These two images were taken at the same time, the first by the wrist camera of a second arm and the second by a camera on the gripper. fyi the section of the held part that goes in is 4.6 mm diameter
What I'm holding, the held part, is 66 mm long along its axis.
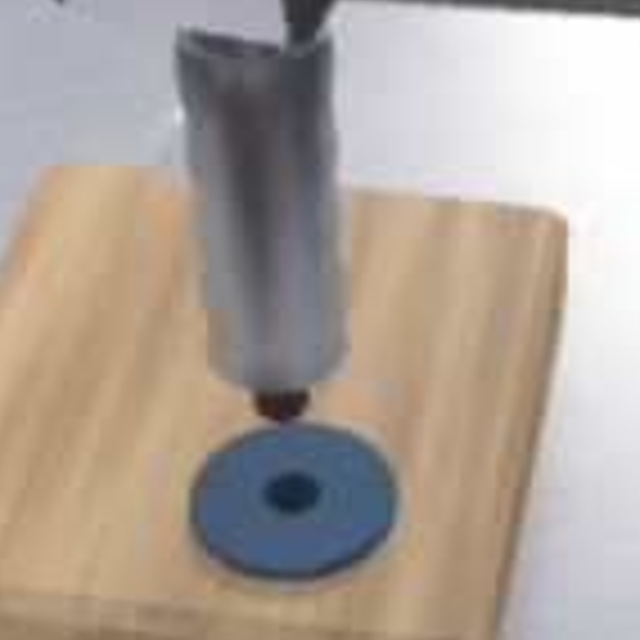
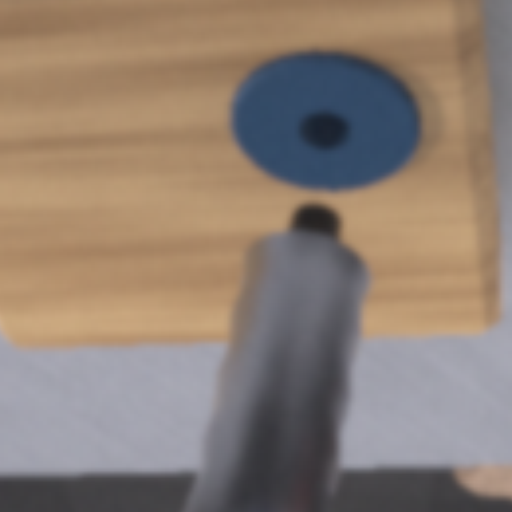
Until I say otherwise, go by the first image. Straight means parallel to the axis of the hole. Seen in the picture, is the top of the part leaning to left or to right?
right

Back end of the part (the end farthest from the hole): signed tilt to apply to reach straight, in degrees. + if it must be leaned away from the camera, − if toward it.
-4°

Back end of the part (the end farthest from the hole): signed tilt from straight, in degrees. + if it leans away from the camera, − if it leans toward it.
4°

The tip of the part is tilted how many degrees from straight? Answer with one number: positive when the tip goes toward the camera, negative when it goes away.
+4°
